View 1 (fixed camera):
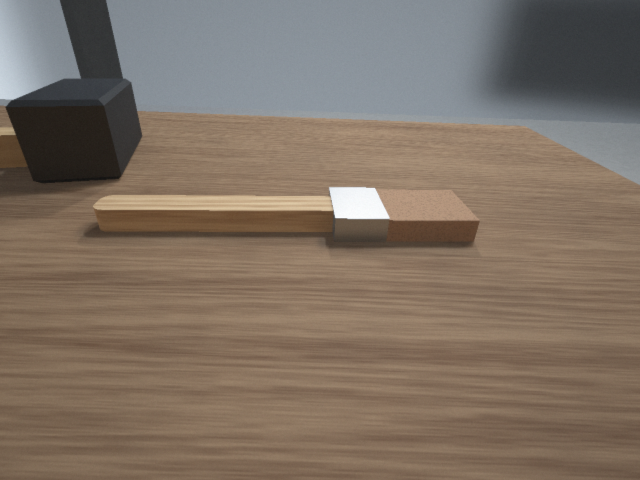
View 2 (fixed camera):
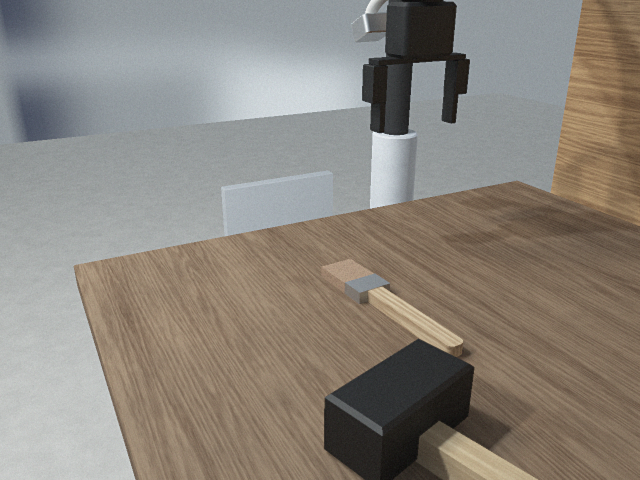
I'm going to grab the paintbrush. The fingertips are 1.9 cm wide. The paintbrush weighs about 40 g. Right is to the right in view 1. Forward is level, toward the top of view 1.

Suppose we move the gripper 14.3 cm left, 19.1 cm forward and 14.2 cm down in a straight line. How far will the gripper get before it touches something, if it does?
About 24.8 cm
